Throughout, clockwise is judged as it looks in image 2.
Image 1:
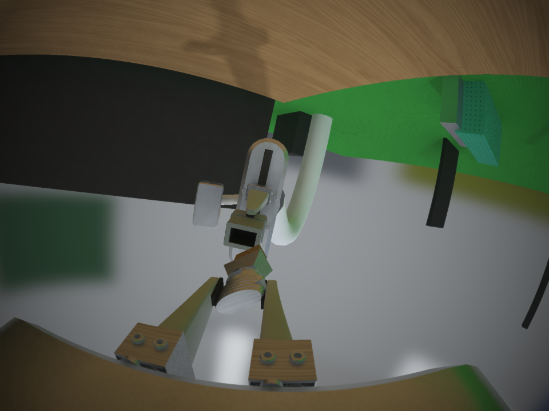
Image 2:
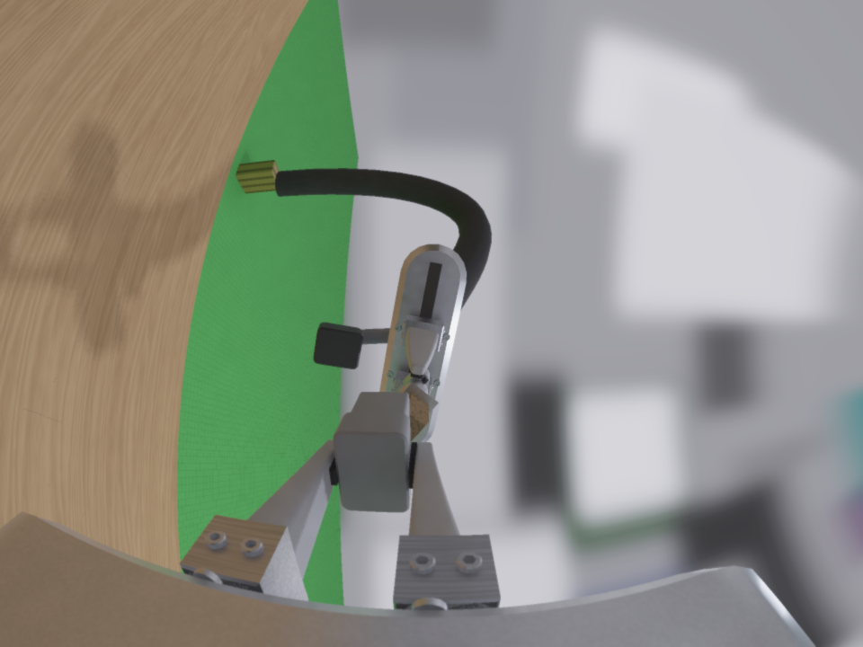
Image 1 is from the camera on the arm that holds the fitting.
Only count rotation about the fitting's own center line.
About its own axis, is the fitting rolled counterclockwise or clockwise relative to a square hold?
Clockwise
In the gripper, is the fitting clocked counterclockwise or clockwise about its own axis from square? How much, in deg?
28° clockwise
